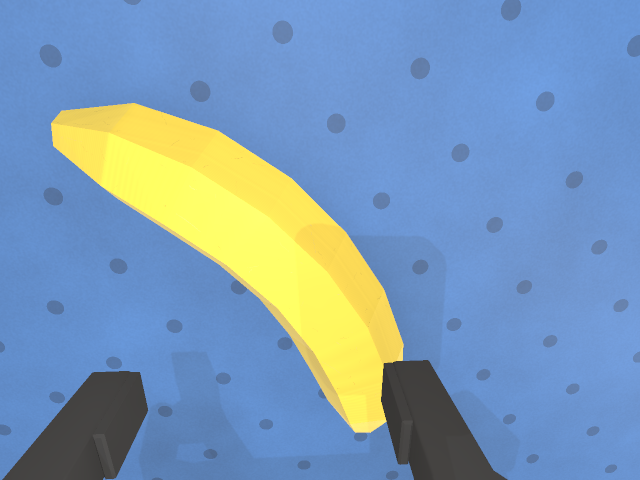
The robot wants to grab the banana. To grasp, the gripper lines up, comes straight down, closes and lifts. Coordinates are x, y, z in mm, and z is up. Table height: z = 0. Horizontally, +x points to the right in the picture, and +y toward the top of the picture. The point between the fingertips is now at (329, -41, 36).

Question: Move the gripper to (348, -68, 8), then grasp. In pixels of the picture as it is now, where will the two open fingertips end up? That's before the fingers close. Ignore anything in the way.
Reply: (243, 391) and (413, 384)

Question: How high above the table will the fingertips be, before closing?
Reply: 8 mm

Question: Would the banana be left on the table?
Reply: No
